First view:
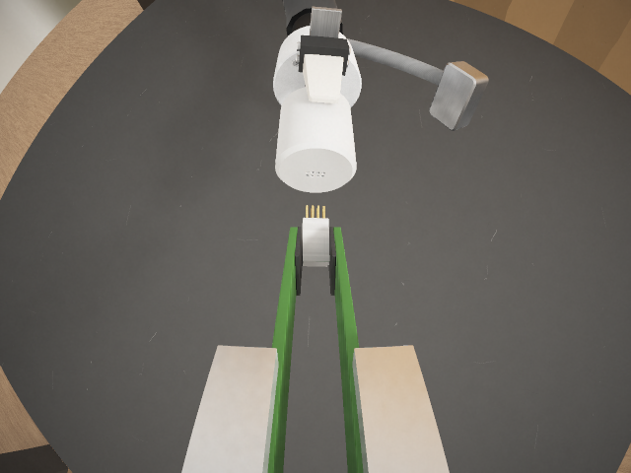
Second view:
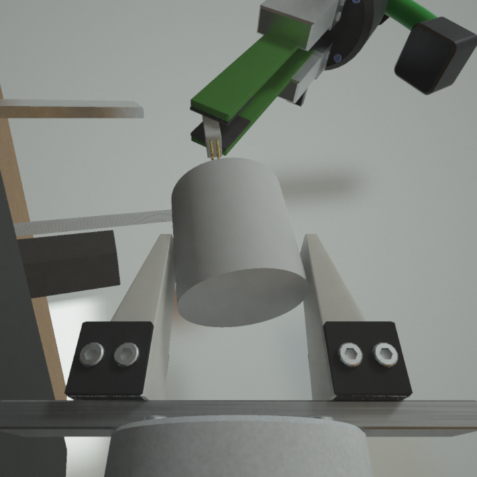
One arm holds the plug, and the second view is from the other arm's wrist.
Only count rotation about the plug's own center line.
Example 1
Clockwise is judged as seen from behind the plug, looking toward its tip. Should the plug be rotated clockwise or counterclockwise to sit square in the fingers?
counterclockwise
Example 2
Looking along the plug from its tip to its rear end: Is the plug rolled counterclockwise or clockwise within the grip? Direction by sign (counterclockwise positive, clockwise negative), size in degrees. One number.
5
